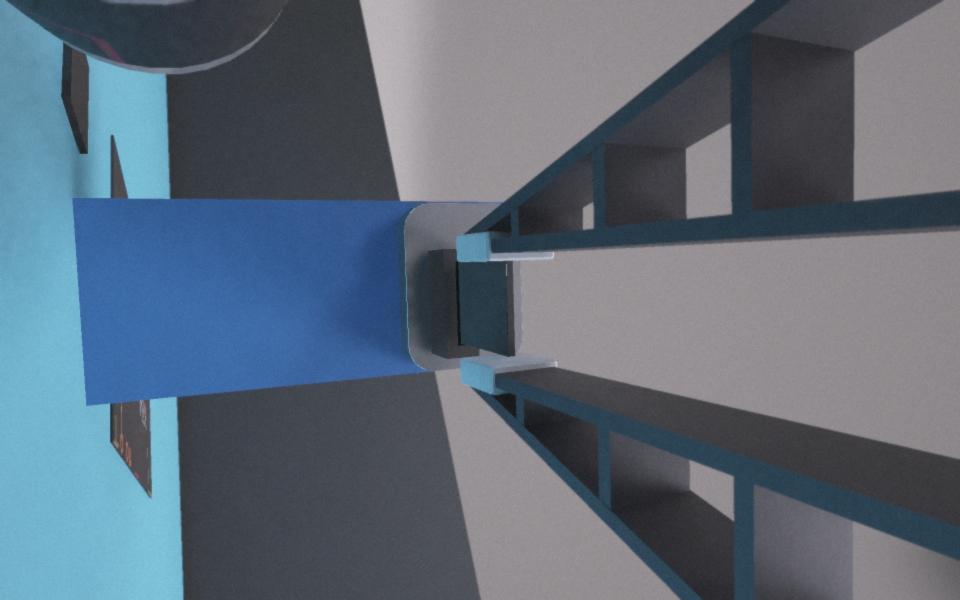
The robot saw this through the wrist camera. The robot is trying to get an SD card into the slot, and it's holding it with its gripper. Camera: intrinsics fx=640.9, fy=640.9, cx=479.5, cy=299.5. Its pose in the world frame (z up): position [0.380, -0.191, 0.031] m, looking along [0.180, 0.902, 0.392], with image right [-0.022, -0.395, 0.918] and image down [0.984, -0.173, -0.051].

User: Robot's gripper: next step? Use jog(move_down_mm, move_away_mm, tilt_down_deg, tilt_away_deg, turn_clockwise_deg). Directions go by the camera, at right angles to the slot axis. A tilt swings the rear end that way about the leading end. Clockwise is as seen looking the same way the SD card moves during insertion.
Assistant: jog(0.3, 0.2, 0, 0, 0)
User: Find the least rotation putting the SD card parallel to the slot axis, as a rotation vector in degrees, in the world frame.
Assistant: [0, 0, 0]
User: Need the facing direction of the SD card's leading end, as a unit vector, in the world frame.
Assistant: [0.13, 0.99, 0.00]
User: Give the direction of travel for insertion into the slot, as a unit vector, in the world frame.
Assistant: [0.13, 0.99, 0.00]
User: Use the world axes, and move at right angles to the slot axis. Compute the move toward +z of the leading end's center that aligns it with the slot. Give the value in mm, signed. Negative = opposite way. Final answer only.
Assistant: 0.1
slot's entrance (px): [461, 303]
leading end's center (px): [462, 302]
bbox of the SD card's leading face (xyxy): [458, 261, 467, 343]
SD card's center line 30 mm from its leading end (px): [507, 308]
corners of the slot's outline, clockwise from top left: [455, 261], [465, 260], [468, 345], [458, 345]
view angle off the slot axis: 22°
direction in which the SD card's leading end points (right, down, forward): [-0.40, -0.04, 0.92]
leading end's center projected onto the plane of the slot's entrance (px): [461, 302]
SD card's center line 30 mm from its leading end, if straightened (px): [506, 308]
